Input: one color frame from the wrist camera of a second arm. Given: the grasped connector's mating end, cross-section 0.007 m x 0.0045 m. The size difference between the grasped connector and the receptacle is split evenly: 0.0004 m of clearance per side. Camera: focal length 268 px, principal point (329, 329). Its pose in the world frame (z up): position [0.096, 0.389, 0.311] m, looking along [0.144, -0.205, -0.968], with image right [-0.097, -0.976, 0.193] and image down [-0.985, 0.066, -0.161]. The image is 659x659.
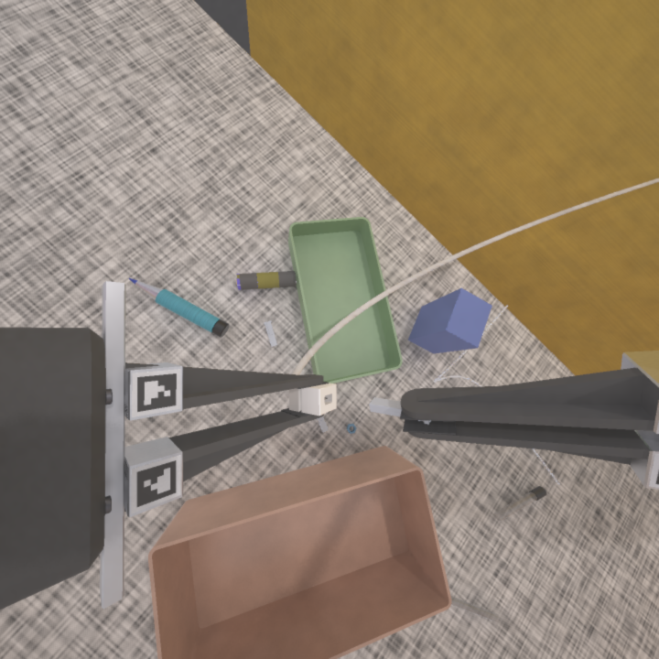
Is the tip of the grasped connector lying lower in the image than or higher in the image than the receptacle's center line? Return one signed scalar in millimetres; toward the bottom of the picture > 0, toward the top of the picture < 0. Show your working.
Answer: Tip at (371, 404), receptacle at (328, 399)
Gap along the axis ≈ 25.1 mm
Pushed straight in, it lands at (331, 398)
Its miss has a component of 1.5 px toward the top of the picture
Scale that way ≈ 1.83 px/mm
Offset = 1.5 / 1.83 = 0.8 mm
Answer: -0.8
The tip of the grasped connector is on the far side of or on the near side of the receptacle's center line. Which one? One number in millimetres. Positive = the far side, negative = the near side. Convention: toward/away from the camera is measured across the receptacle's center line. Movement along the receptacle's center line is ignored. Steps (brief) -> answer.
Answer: Tip at (371, 404), receptacle at (328, 399)
Gap along the axis ≈ 25.1 mm
Pushed straight in, it lands at (331, 398)
Its miss has a component of 2.6 px to the far side
Scale that way ≈ 0.96 px/mm
Offset = 2.6 / 0.96 = 2.7 mm
Answer: 2.7
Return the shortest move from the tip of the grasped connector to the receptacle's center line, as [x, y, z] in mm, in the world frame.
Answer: [-0.2, 2.0, 2.0]
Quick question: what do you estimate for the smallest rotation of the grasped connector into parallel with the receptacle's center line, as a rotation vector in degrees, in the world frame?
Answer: [-2, 1, 1]
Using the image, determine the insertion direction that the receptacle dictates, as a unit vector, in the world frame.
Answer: [0.14, 0.70, -0.70]
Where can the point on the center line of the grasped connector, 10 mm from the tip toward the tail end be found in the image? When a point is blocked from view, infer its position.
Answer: (390, 407)
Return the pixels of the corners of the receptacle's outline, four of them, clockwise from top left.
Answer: (324, 395), (332, 393), (332, 402), (324, 405)
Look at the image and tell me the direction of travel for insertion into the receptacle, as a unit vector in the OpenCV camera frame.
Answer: [-0.83, 0.02, 0.56]
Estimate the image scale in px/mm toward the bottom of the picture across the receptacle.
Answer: 1.8
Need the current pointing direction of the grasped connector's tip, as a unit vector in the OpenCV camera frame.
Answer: [-0.84, -0.01, 0.54]
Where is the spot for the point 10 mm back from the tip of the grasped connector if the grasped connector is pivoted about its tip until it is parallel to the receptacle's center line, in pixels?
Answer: (390, 407)
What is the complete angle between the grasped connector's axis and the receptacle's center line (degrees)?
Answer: 2 deg
